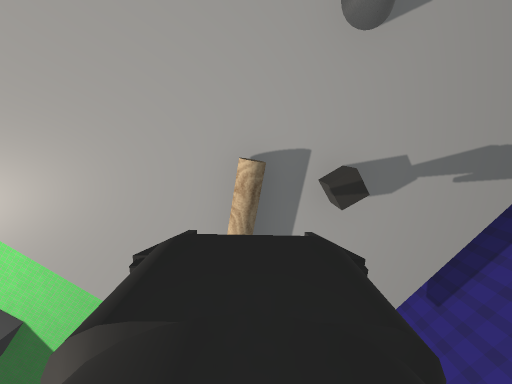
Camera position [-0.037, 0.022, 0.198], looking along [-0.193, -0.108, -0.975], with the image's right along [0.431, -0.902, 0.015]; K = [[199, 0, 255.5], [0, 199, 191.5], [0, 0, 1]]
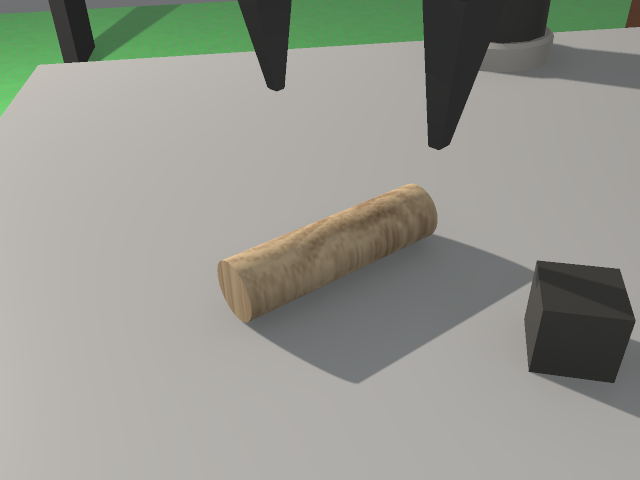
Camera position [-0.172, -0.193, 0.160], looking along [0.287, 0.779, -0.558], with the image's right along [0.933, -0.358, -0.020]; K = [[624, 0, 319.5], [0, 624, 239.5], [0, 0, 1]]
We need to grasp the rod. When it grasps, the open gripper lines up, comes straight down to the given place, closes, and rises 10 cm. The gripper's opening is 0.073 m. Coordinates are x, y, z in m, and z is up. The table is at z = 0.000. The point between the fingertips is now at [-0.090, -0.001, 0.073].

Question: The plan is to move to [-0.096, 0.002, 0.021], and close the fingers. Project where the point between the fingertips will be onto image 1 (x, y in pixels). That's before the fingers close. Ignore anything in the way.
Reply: [245, 215]

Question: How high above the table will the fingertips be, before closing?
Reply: 0.021 m

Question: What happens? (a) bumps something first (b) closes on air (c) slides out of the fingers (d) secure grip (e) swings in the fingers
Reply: c

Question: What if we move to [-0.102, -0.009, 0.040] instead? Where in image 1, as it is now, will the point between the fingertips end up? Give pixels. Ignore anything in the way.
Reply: [253, 232]
